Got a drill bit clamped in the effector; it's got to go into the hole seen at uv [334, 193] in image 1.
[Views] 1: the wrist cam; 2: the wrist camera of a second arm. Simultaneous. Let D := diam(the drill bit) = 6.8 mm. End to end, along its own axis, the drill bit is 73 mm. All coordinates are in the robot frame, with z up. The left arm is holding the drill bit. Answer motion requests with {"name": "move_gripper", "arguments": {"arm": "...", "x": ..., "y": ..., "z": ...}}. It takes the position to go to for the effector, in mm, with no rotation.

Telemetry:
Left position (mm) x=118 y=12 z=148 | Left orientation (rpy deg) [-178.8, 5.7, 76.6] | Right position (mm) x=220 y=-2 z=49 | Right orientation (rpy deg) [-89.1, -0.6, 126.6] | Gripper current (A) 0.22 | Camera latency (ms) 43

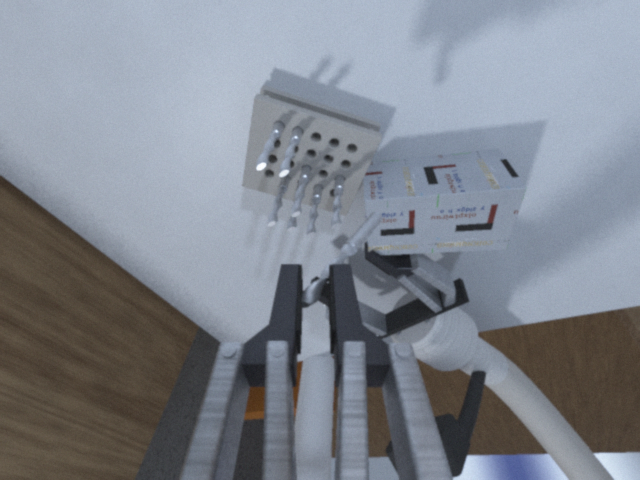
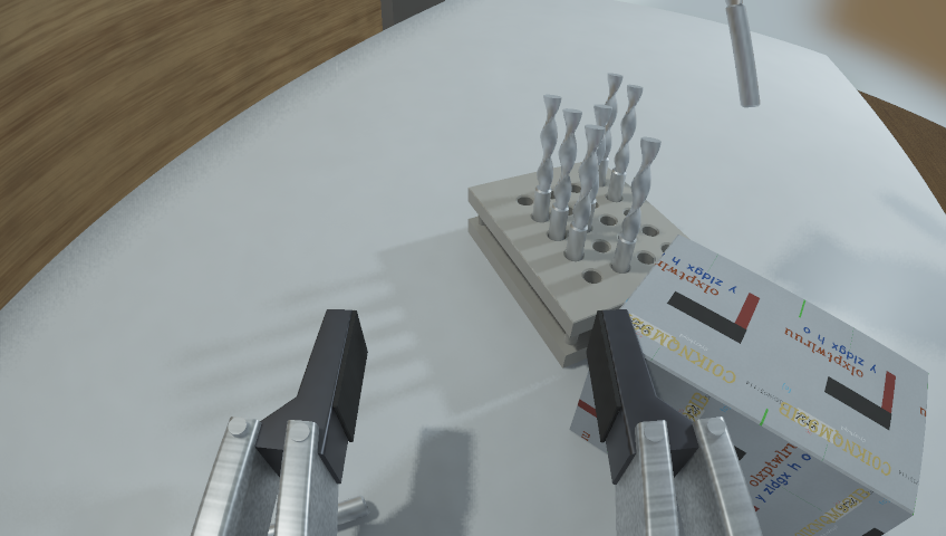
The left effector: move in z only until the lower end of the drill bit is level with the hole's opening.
{"name": "move_gripper", "arguments": {"arm": "left", "x": 118, "y": 12, "z": 77}}

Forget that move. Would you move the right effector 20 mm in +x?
{"name": "move_gripper", "arguments": {"arm": "right", "x": 240, "y": -2, "z": 49}}
